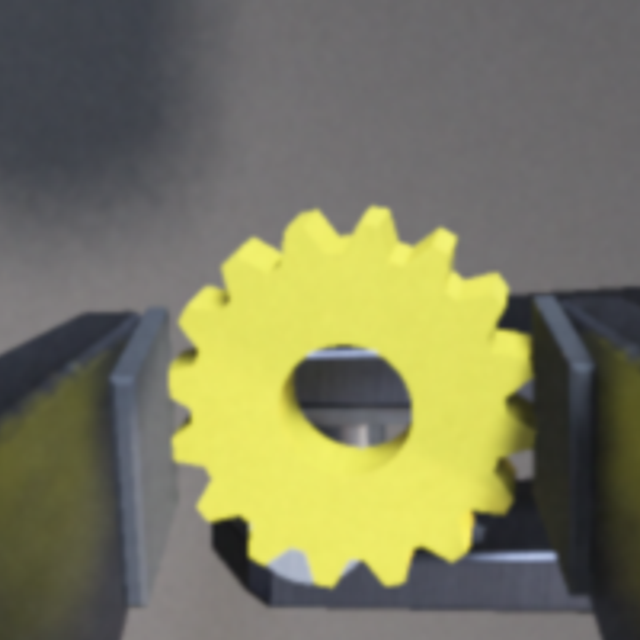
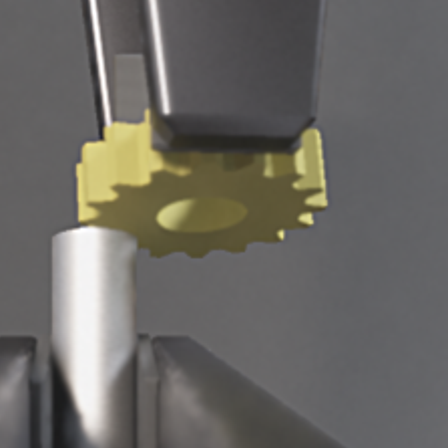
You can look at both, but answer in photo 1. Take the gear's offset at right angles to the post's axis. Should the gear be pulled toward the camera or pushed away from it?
pushed

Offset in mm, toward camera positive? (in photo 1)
13.6 mm

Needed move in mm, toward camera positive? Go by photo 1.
-13.6 mm

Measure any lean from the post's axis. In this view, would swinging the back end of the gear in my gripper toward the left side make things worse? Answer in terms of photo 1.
Yes

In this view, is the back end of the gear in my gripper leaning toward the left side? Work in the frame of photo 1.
Yes

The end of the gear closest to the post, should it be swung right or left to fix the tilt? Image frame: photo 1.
It should be swung left.

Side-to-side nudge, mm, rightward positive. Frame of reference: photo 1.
-3.9 mm

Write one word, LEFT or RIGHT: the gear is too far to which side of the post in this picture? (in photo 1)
RIGHT

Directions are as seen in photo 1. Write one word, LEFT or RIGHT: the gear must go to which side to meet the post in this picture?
LEFT

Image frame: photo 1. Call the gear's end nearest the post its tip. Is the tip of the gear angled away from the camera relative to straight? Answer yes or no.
no

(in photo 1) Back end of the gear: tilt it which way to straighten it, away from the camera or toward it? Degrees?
Toward the camera, 2°
